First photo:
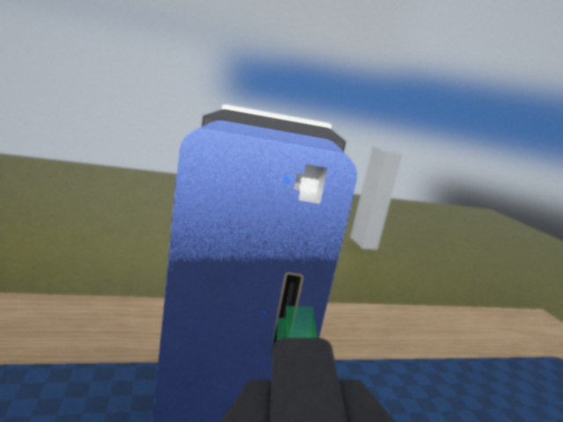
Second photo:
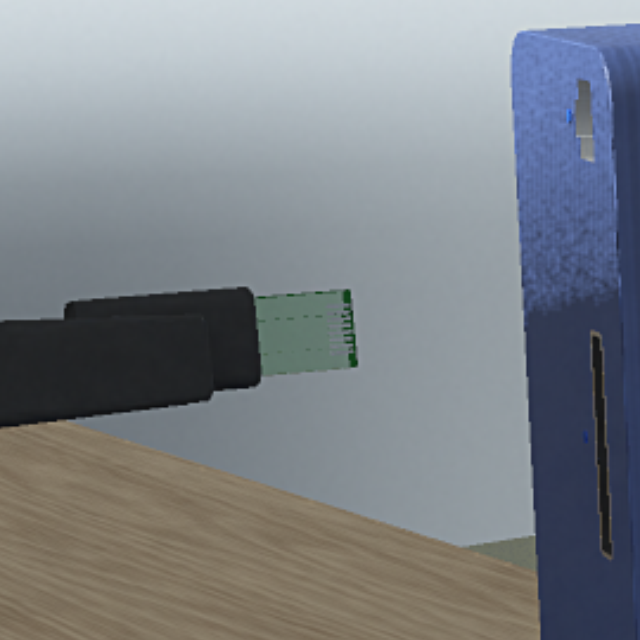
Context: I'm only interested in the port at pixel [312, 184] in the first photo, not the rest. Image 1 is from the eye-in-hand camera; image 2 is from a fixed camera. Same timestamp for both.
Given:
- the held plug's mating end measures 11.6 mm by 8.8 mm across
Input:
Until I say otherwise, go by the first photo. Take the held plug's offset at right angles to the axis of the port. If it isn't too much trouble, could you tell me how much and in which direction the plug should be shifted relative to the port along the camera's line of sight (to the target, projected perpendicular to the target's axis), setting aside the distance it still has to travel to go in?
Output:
26.9 mm toward the camera

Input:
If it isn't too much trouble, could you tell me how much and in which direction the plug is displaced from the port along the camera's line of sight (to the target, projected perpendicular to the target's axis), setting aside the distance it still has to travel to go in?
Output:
26.9 mm away from the camera

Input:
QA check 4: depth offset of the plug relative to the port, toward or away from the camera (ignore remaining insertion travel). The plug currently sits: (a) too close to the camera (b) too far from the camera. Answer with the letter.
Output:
b

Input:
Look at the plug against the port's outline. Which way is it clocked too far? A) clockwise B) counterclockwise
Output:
B

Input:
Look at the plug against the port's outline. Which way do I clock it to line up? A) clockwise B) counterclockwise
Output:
A

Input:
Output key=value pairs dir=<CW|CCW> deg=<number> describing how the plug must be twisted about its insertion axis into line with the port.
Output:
dir=CW deg=10

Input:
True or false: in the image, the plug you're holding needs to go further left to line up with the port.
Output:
False
